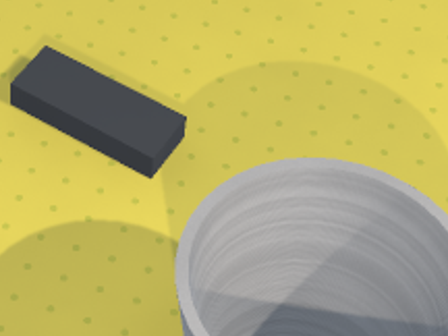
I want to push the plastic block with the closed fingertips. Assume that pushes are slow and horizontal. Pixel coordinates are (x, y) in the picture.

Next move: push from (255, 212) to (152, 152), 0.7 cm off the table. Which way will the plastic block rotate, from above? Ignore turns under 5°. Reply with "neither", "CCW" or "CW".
neither
